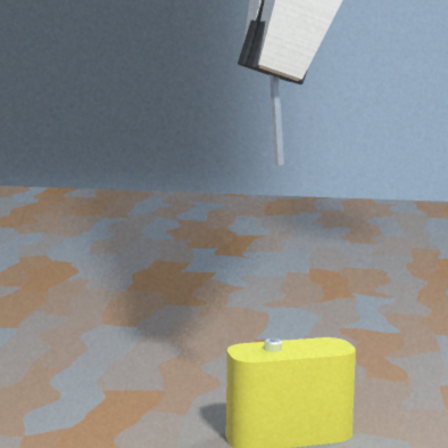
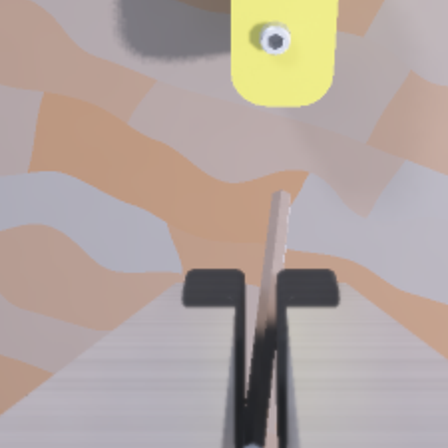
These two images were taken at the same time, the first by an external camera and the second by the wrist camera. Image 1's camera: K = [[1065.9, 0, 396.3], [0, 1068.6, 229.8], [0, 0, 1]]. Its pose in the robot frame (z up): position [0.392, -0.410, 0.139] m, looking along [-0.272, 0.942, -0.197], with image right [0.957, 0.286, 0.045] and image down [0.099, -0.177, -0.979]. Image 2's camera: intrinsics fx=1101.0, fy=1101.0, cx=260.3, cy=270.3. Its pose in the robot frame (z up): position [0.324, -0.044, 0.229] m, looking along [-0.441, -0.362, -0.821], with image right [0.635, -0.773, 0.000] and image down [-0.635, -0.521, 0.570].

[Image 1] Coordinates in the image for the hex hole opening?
(273, 340)
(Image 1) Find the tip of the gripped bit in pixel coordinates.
(279, 164)
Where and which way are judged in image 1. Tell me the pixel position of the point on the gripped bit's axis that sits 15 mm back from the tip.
(276, 117)
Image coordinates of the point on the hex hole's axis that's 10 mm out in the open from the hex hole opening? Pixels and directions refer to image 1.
(274, 311)
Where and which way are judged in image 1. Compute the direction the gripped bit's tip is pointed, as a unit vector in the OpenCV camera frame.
[0.04, 0.99, 0.15]
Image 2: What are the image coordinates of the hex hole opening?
(275, 41)
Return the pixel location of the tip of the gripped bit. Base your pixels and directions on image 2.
(281, 197)
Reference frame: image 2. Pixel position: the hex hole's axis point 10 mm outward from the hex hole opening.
(275, 63)
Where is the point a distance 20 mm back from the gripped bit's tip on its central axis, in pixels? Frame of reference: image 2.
(271, 283)
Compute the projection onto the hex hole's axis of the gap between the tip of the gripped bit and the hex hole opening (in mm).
58
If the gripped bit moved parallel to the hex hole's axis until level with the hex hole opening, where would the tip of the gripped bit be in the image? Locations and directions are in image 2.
(276, 38)
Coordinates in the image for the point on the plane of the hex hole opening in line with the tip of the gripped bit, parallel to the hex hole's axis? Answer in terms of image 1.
(275, 340)
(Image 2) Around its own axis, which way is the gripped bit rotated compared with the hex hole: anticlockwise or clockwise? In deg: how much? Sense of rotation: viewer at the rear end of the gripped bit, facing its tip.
Can't tell exactly from this view: somewhere between 5 degrees clockwise and 25 degrees anticlockwise. A closer look or another angle would help.
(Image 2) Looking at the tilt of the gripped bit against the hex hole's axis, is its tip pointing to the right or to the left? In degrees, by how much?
5 degrees right
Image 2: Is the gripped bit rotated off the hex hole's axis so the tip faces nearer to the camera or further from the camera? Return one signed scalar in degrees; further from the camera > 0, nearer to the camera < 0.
-3
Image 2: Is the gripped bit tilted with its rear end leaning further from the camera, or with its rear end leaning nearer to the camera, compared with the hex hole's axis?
further
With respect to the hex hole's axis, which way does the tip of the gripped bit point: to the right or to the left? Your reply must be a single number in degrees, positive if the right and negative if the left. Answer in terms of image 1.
5
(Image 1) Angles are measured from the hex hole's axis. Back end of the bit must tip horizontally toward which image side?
Right
